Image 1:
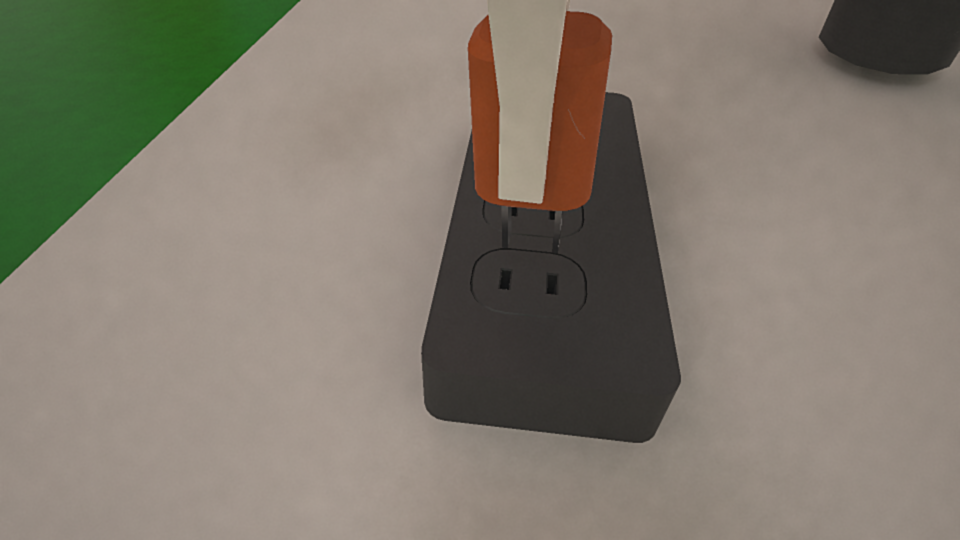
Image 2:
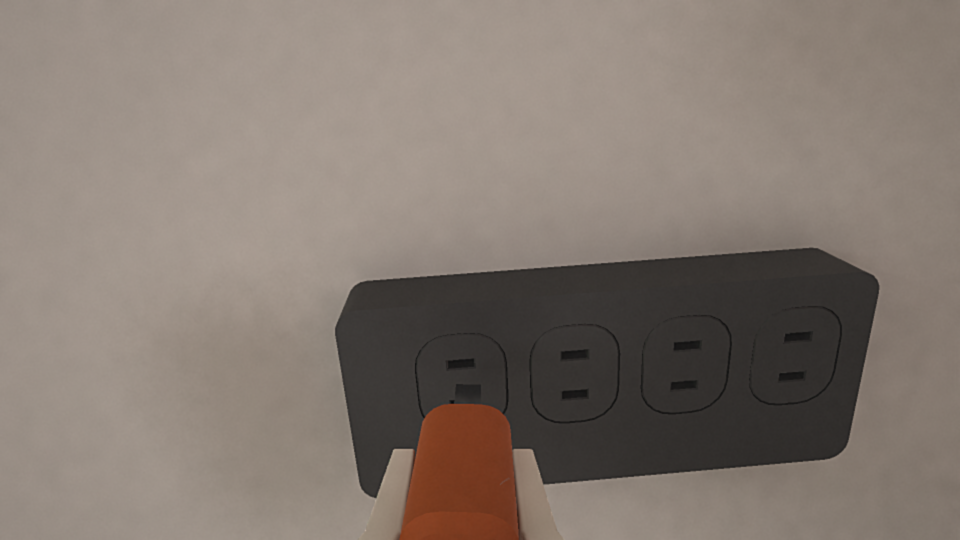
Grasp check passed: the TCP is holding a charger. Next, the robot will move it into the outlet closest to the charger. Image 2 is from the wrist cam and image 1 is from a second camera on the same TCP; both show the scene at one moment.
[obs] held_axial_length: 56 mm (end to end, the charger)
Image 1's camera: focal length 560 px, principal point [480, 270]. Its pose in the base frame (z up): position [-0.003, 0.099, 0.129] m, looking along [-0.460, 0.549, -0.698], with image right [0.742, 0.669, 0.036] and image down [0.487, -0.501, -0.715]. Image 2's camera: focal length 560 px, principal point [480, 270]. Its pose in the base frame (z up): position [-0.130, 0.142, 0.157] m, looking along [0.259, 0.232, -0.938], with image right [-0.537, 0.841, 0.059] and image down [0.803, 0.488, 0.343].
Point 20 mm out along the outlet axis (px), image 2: [464, 428]
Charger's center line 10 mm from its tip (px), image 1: [532, 213]
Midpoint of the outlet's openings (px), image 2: [462, 384]
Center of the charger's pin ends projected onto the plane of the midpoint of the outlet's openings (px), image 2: [466, 382]
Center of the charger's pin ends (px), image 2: [468, 408]
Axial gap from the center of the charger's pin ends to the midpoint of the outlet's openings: 12.8 mm
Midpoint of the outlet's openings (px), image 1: [528, 281]

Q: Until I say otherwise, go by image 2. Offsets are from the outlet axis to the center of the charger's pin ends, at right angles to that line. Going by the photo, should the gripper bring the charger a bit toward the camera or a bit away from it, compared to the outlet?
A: A bit away from the camera, 0.7 mm.

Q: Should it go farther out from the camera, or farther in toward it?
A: Farther out from the camera, 0.7 mm.

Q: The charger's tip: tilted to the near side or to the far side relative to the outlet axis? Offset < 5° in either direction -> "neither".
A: neither

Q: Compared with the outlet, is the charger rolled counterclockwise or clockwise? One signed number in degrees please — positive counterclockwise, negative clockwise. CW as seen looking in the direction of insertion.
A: -5

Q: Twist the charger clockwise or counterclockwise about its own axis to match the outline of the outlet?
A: Counterclockwise
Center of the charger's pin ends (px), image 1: [531, 242]
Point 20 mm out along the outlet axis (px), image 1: [536, 224]
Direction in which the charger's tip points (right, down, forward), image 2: [0.01, -0.28, 0.96]
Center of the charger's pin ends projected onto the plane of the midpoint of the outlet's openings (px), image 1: [526, 278]

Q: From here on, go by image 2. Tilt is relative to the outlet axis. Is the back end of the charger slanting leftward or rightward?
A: It slants leftward.
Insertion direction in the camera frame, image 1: [-0.04, 0.72, 0.70]

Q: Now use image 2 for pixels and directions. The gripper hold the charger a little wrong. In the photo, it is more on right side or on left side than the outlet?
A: Right side

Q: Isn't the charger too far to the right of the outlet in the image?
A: Yes

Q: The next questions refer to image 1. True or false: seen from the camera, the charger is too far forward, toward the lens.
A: False

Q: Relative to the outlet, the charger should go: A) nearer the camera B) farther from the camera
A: A
